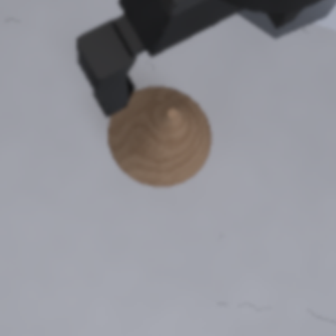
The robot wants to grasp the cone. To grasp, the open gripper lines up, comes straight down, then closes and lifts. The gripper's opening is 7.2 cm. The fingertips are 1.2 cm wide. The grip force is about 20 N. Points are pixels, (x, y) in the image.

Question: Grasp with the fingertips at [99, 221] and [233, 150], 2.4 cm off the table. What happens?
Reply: The fingers miss it, and close on air.
